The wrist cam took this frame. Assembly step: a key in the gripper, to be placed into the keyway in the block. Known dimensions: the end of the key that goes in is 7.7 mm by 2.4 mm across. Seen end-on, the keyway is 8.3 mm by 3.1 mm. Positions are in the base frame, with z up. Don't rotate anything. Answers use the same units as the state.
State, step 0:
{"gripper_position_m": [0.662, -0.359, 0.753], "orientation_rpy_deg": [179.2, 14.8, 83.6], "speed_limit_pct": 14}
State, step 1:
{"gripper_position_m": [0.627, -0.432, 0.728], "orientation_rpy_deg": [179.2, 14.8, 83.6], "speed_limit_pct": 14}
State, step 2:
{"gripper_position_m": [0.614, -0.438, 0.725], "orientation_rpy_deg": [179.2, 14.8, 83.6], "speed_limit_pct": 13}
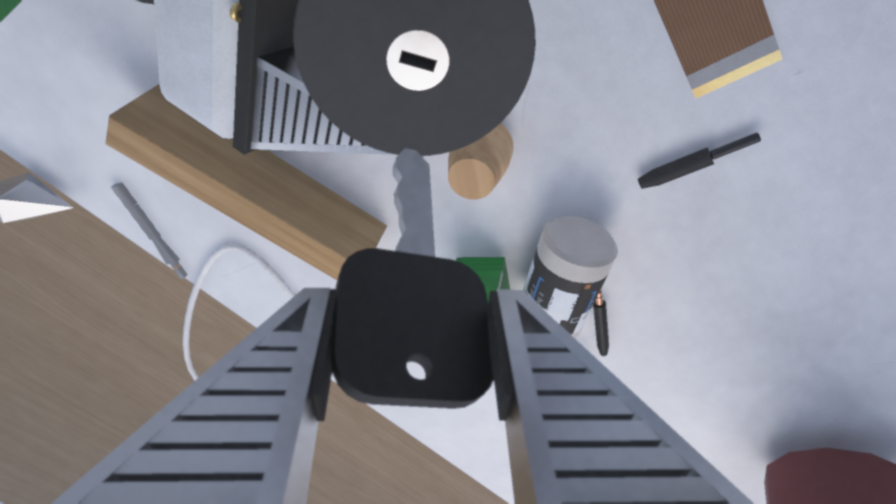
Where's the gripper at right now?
[0.614, -0.438, 0.725]
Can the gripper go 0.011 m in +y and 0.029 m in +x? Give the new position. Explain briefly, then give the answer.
Now at [0.614, -0.438, 0.725]
Move by [0.029, 0.011, 0.000]
x: 0.614 + 0.029 = 0.643
y: -0.438 + 0.011 = -0.427
z: 0.725 + 0.000 = 0.725
Answer: [0.643, -0.427, 0.725]
